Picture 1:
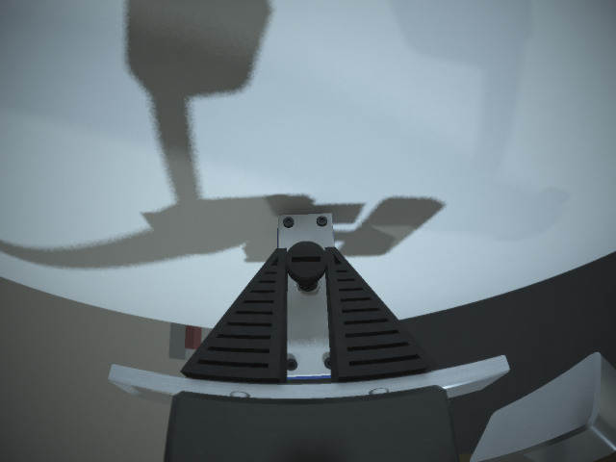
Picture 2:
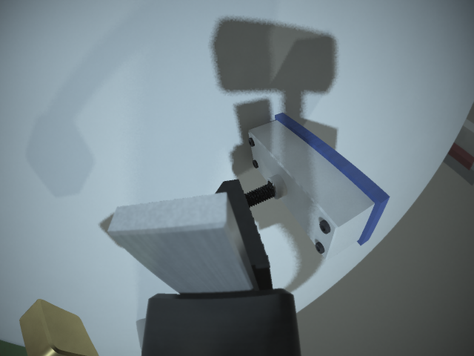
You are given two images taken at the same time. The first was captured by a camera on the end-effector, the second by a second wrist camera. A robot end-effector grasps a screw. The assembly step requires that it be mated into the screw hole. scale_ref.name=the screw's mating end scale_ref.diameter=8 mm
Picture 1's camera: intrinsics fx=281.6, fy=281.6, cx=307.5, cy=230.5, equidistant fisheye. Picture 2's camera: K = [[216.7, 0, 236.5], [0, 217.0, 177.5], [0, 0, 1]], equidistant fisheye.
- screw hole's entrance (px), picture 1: (308, 281)
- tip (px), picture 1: (306, 281)
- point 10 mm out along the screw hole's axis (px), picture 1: (308, 275)
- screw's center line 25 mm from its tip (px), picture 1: (306, 262)
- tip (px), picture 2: (271, 189)
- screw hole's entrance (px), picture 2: (271, 189)
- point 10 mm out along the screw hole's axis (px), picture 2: (254, 196)
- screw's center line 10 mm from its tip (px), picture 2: (254, 197)
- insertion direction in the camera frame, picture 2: [0.91, -0.38, 0.15]
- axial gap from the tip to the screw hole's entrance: 0 mm
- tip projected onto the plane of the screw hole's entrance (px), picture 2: (271, 189)
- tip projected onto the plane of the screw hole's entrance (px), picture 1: (306, 281)
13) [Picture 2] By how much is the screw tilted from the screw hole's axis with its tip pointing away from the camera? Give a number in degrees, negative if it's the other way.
0
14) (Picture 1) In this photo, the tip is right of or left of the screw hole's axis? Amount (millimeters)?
left, 1 mm
